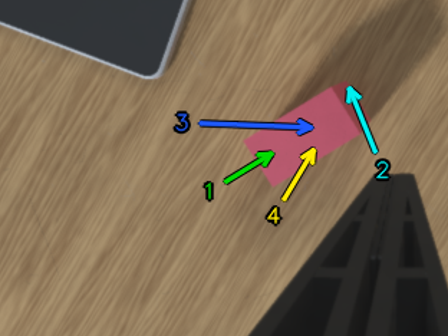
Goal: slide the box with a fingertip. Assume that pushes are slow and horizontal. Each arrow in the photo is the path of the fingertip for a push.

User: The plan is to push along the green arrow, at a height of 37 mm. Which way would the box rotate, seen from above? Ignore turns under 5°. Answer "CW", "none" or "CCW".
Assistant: none
